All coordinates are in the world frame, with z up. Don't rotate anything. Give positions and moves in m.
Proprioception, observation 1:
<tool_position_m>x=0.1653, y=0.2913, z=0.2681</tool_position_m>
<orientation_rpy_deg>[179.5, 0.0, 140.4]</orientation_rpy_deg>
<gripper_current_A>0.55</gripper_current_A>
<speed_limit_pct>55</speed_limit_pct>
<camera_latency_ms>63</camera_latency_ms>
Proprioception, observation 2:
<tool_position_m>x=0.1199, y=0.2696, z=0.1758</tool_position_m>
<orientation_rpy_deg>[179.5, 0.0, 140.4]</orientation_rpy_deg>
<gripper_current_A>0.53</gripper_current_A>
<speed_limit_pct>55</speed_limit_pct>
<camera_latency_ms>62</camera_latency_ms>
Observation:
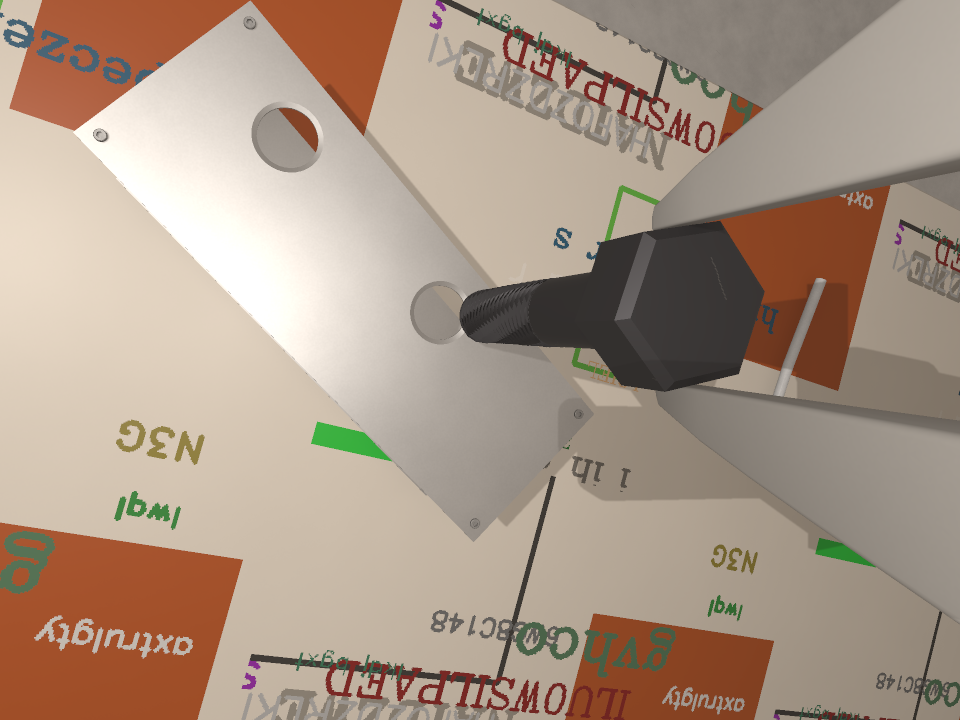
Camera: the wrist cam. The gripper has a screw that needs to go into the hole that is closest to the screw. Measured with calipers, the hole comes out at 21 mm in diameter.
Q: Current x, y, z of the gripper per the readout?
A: x=0.1199, y=0.2696, z=0.1758
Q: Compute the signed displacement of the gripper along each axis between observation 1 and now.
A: x=-0.0454, y=-0.0217, z=-0.0923
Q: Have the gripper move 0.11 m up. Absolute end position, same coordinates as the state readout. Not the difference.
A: x=0.1199, y=0.2696, z=0.2858
